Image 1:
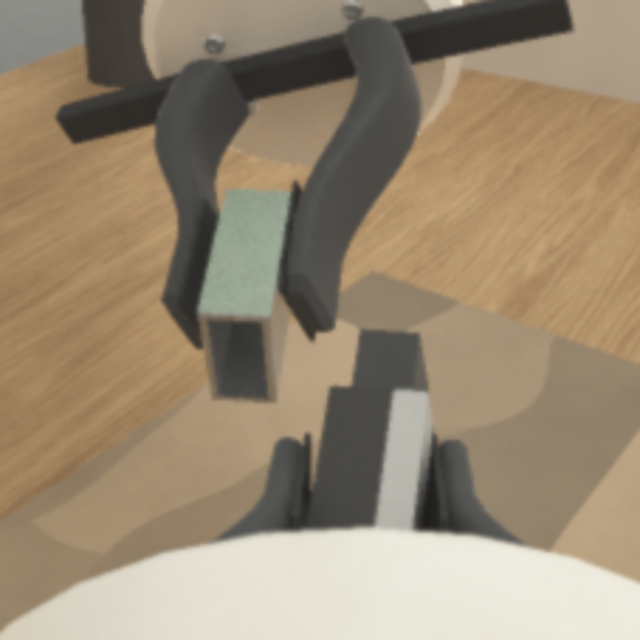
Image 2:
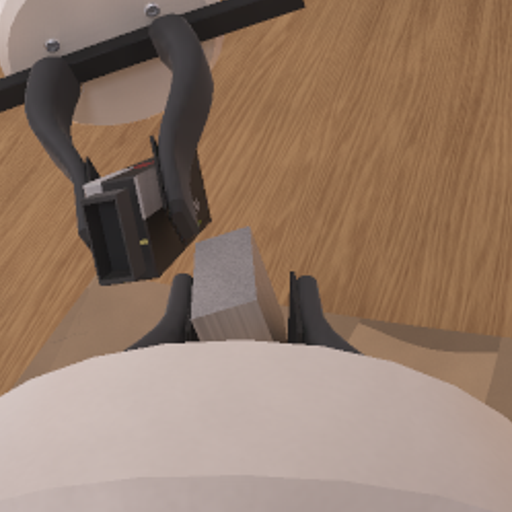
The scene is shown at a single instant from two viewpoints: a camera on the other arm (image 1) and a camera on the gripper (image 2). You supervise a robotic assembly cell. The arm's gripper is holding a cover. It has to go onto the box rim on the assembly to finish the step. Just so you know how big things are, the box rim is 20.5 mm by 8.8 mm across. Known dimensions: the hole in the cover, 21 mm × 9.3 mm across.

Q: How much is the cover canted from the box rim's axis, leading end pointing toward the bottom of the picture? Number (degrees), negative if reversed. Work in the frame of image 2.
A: -13

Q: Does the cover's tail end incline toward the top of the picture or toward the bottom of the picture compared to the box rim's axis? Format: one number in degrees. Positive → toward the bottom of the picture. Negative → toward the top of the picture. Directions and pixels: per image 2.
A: 13

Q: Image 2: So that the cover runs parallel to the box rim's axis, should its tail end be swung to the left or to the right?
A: Left

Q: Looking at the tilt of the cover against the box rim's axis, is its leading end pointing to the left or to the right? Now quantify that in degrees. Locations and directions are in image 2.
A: Left, 9°

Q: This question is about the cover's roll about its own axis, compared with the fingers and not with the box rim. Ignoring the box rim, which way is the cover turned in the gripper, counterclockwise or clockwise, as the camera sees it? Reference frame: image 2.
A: It's turned counterclockwise in the gripper.

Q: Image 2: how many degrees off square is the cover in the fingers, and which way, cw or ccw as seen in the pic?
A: 20° ccw

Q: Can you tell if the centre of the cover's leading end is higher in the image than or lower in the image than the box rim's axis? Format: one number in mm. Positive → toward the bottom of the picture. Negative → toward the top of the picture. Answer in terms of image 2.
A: 6.8

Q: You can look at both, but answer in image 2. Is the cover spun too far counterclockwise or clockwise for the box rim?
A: Counterclockwise

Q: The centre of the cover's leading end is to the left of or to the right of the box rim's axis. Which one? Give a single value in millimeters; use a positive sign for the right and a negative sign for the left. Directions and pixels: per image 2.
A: 31.1

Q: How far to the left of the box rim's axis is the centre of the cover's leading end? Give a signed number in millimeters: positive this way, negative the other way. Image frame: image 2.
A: -31.1

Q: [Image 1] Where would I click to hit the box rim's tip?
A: [396, 360]

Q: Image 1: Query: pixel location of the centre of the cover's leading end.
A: [238, 361]

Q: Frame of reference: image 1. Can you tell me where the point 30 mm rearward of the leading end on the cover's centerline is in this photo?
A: [260, 241]

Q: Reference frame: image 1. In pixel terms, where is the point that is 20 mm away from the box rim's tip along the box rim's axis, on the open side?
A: [411, 249]

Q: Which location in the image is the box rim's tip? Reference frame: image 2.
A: [107, 240]

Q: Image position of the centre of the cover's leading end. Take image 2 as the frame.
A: [240, 280]

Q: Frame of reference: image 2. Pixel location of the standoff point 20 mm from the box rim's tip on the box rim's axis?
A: [77, 261]

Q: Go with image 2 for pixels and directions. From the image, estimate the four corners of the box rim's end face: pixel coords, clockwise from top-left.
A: [79, 200], [115, 194], [135, 281], [99, 286]

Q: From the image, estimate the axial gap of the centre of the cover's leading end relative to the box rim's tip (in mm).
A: 3.6 mm

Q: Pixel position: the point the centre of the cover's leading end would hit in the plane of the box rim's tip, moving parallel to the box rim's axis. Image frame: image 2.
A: [242, 276]

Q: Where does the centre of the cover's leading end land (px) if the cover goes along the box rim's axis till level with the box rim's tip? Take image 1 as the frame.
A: [235, 380]
